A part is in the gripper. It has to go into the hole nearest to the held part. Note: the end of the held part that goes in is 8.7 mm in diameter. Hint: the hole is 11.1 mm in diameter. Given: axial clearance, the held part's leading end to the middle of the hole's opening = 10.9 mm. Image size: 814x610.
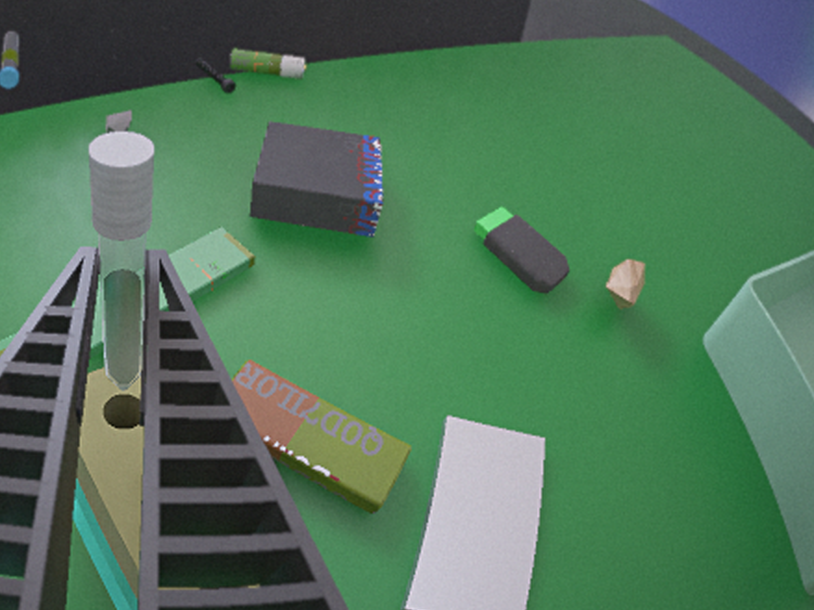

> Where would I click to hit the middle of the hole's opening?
(124, 411)
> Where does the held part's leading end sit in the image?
(123, 387)
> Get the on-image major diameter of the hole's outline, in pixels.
42 px
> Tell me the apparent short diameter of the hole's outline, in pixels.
36 px
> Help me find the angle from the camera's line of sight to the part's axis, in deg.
32°
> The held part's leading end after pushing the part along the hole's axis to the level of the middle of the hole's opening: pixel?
(123, 408)
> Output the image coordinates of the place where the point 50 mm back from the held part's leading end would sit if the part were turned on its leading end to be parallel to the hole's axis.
(122, 236)
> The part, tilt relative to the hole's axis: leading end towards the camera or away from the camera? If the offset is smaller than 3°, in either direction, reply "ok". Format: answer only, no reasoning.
ok
